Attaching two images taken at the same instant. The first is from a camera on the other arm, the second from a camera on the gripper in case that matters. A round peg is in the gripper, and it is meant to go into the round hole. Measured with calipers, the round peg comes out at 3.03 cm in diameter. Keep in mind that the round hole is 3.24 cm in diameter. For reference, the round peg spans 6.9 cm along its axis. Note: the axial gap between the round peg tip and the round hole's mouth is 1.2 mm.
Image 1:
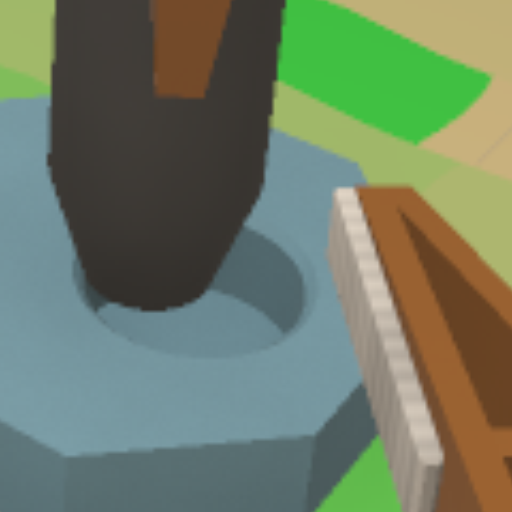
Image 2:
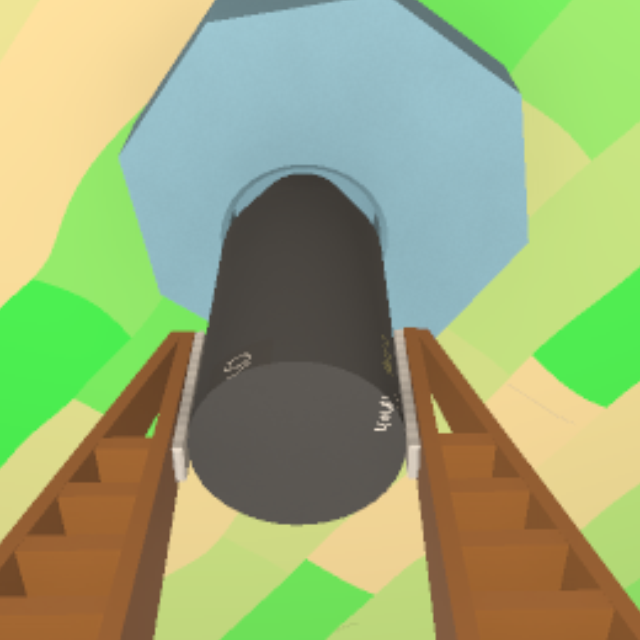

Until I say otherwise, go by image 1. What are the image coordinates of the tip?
(147, 267)

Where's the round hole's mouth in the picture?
(194, 274)

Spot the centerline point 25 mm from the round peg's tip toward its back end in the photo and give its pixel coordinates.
(158, 128)

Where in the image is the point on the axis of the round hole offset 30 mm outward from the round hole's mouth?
(211, 107)

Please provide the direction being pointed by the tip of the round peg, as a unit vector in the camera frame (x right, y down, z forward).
[0.00, 0.84, 0.54]

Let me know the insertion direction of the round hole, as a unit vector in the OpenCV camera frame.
[0.00, 0.84, 0.54]

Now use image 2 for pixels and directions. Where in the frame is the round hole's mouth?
(304, 240)

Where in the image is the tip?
(303, 214)

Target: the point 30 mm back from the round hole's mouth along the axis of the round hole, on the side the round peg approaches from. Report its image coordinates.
(302, 322)

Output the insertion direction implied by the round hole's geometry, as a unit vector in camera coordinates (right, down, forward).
[0.00, -0.50, 0.86]

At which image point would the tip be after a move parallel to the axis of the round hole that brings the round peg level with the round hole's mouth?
(303, 211)

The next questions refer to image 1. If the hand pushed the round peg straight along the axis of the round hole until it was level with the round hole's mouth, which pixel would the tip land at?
(146, 274)

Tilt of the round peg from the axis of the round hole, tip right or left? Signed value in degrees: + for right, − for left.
0

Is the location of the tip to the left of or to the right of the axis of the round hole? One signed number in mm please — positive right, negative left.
-7

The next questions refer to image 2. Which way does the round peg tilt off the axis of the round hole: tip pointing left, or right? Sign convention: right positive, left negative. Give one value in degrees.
0

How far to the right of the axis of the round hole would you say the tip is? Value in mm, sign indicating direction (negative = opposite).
0

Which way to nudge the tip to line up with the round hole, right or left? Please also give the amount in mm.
0 mm
